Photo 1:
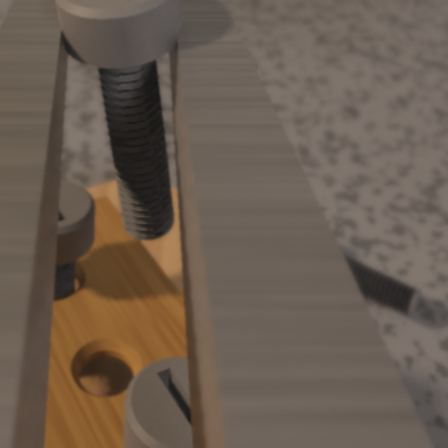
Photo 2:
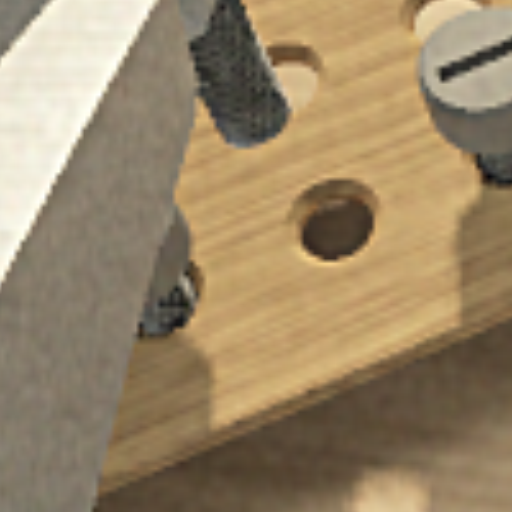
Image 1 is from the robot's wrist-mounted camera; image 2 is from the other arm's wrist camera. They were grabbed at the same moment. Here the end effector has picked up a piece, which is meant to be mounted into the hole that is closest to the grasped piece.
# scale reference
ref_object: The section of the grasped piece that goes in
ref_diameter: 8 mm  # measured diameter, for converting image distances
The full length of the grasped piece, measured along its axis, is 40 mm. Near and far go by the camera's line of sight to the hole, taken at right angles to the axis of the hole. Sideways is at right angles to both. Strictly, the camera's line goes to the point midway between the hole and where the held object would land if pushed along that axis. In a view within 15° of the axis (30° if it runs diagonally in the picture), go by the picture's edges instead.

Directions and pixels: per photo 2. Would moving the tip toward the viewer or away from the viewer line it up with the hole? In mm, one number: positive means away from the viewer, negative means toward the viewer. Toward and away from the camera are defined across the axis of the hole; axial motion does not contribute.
5.3
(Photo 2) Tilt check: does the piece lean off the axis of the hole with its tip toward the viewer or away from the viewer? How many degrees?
10 deg toward
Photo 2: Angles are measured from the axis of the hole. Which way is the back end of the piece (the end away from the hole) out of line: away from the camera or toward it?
Away from the camera
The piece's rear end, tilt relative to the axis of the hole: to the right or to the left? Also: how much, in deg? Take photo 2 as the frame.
1 deg left
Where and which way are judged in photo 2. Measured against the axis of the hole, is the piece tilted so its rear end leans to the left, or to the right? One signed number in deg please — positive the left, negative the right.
1
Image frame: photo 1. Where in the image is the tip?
(148, 222)
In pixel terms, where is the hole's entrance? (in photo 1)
(106, 367)
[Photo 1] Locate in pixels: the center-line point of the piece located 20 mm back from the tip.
(134, 114)
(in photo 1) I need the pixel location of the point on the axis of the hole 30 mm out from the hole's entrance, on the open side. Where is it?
(108, 222)
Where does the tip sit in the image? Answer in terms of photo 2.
(255, 120)
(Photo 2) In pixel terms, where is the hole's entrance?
(333, 221)
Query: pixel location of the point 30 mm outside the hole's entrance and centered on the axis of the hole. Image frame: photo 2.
(260, 69)
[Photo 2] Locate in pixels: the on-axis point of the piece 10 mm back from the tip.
(220, 51)
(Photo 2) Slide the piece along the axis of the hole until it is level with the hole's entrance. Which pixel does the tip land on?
(330, 266)
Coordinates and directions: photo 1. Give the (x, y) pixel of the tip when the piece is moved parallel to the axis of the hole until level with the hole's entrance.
(142, 364)
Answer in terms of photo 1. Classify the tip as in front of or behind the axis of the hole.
Behind
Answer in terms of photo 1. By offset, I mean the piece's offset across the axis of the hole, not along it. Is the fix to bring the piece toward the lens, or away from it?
Toward the lens, 0.7 mm.
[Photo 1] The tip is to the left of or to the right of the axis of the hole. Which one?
Right
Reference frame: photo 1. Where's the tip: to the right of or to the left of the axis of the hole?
Right
